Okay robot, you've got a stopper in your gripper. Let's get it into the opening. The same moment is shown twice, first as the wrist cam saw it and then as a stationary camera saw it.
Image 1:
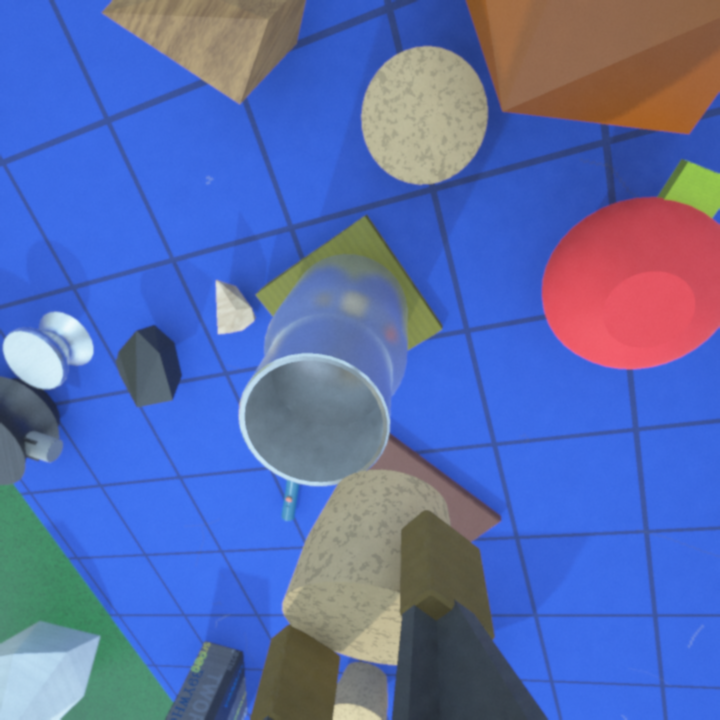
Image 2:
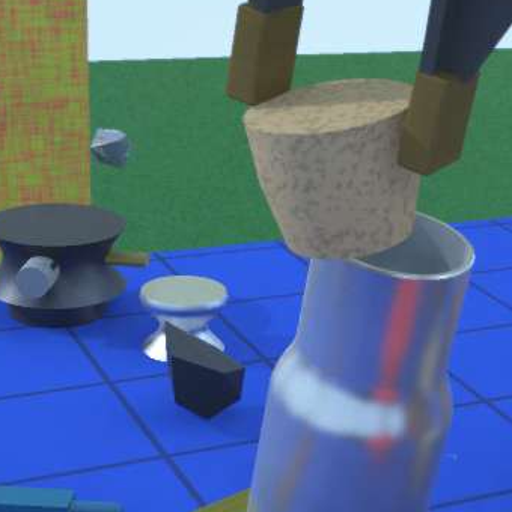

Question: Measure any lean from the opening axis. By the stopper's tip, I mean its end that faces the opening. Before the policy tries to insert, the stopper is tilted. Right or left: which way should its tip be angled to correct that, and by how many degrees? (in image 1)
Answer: Left, 3.6 degrees

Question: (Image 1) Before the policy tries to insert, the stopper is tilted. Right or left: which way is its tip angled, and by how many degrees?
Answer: Right, 3.6 degrees

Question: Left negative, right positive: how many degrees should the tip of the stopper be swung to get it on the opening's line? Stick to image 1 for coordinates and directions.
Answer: -3.6°

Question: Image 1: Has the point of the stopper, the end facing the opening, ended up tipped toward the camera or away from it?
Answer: Toward the camera

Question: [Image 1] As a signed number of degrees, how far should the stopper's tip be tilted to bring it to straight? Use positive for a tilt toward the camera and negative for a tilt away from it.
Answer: -18.5°

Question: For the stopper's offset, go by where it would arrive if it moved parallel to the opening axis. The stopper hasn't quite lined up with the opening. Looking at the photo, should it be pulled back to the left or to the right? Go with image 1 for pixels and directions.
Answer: It should be pulled back to the left.

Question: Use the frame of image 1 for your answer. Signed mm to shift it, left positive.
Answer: 18.4 mm

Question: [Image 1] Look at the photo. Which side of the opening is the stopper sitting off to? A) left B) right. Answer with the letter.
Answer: B

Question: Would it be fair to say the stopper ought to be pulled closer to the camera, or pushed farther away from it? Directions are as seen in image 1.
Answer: pulled

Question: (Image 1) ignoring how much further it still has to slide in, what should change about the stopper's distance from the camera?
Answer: make it closer

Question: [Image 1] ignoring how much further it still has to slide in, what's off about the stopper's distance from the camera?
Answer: it's too far
